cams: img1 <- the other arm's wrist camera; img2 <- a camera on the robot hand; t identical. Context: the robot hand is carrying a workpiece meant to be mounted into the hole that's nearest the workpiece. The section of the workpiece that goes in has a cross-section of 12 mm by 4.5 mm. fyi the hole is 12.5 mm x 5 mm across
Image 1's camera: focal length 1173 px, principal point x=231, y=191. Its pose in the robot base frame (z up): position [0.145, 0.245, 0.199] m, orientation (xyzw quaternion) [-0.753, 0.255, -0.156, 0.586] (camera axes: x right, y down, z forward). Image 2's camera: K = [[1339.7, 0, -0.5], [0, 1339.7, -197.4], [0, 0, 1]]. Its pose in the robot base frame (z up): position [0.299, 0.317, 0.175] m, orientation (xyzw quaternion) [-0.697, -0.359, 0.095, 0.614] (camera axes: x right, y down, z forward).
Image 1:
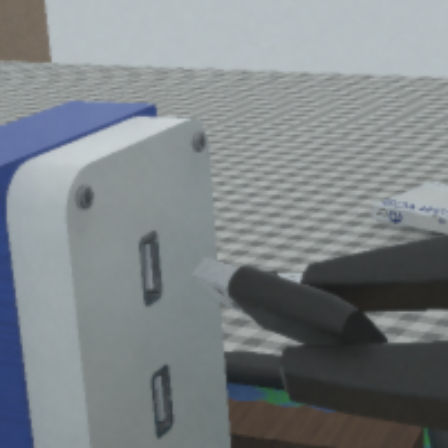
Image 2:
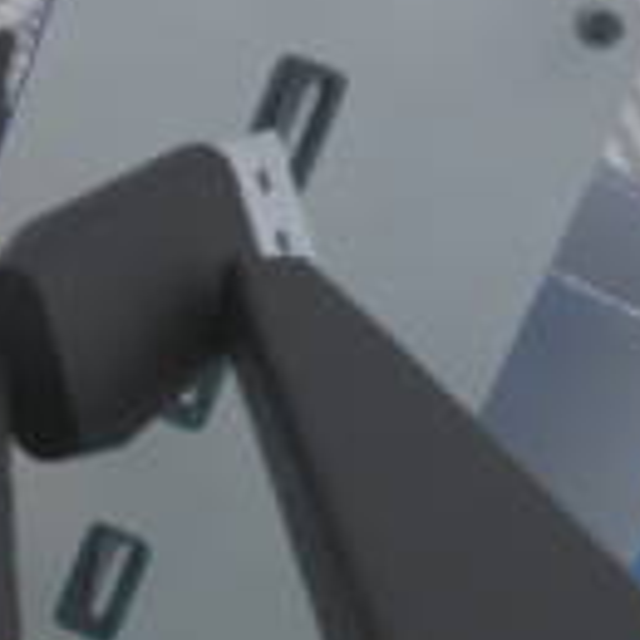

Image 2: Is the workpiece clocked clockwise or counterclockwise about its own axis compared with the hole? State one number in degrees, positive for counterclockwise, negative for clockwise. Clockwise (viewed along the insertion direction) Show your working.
Across its tip, its midline runs from x=255, y=133 to x=296, y=265
Matched to the hole, that would run from x=299, y=141 to x=252, y=254
So it's rolled about 42° counterclockwise
So: 42
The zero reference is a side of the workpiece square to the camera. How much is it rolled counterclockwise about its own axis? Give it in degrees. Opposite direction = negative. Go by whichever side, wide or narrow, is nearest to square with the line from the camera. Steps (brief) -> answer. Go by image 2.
Across its tip, its midline runs from x=255, y=133 to x=296, y=265
Square to the camera, that would run from x=237, y=141 to x=315, y=258
So it's rolled about 19° clockwise
So: -19
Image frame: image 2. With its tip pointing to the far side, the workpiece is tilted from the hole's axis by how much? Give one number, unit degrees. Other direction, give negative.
10
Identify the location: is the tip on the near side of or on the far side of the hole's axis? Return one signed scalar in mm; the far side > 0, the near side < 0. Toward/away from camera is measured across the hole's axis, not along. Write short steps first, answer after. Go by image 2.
Image 2: tip at x=275, y=198, hole at x=290, y=126
Image 1: tip at x=215, y=282, hole at x=150, y=268
Let g be the gap along the axis, d the offset away from image 2's camera, and s the offset to the right in image 2
s ≈ -1.6 mm
In image 2 it looks 6.4 mm out along the axis: 0.4 g + 0.92 d + 0.01 s = 6.4
In image 1 it looks 12.9 mm out along the axis: 0.86 g + 0.35 d + 0.36 s = 12.9
Solving: g = 15.6 mm, d = 0.2 mm
So: 0.2
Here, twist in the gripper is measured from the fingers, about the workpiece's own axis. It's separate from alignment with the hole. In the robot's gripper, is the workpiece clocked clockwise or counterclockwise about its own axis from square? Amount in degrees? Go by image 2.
Counterclockwise, 20°
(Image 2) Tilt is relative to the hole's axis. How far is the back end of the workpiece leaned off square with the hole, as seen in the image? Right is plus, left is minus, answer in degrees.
-23°
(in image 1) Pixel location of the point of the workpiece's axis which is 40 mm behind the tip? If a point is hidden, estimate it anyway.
x=359, y=335
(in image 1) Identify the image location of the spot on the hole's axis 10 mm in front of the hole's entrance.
x=194, y=273
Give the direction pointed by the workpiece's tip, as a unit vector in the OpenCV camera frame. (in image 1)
[-0.62, -0.17, 0.76]
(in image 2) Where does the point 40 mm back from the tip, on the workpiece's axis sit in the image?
x=37, y=356
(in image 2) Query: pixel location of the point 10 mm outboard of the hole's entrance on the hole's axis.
x=292, y=169
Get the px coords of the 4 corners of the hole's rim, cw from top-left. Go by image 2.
x=288, y=63, x=336, y=81, x=291, y=188, x=245, y=170
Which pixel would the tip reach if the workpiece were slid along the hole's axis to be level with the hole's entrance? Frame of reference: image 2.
x=274, y=128
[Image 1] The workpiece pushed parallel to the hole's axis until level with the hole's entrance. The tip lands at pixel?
x=147, y=274
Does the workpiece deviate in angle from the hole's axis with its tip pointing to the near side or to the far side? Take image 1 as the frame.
Far side
